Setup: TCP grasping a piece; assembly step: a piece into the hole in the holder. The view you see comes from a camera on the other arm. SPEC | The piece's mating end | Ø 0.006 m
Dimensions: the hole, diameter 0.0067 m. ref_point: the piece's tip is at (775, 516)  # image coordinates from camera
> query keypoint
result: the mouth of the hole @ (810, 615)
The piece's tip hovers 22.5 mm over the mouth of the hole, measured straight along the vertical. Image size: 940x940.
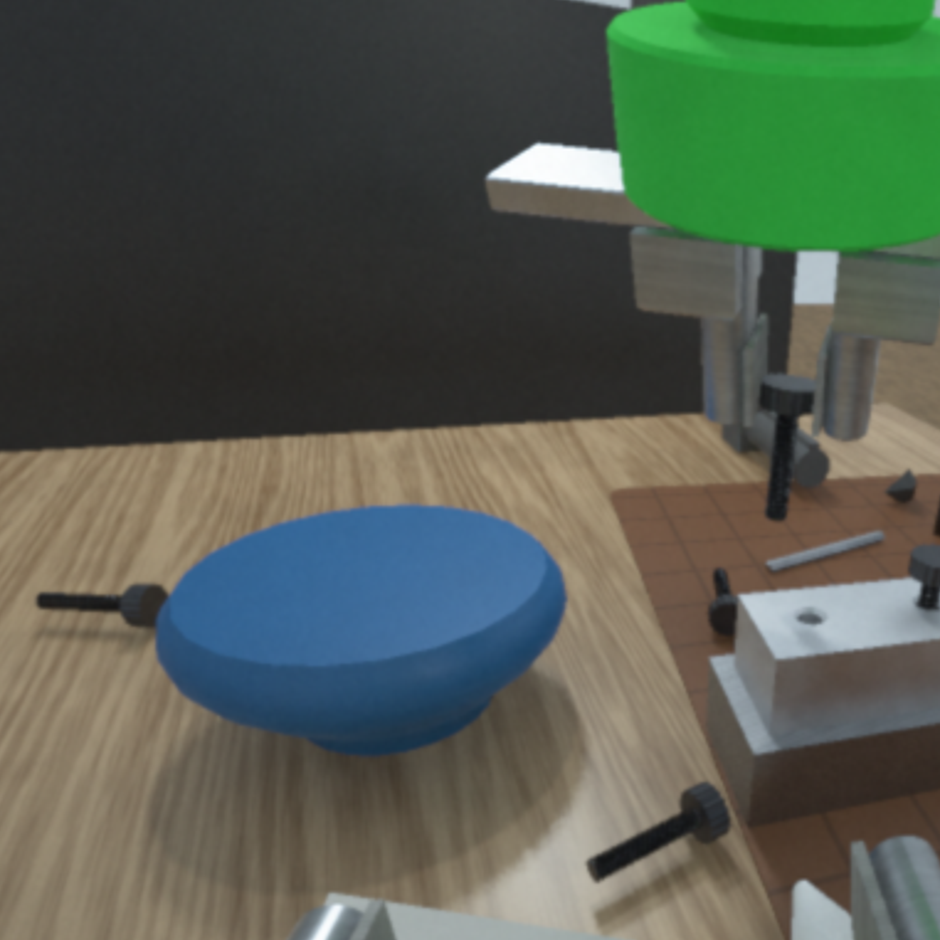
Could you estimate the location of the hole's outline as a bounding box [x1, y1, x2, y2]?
[797, 609, 823, 622]
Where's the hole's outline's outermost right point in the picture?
(823, 617)
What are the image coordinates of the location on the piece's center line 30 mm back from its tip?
(789, 399)
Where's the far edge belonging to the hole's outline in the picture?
(810, 609)
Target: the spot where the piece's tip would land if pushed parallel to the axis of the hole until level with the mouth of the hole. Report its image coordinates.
(768, 593)
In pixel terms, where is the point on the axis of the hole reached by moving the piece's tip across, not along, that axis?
(820, 536)
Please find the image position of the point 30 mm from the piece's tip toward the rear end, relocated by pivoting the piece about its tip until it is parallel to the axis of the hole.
(786, 399)
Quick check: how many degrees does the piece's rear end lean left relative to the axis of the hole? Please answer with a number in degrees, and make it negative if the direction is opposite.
-2
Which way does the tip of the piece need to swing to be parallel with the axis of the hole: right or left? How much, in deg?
right, 2°
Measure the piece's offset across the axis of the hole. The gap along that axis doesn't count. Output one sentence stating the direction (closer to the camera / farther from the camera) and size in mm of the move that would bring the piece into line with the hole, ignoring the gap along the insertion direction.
Move it 9 mm closer to the camera.
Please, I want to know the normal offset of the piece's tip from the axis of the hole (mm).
15 mm
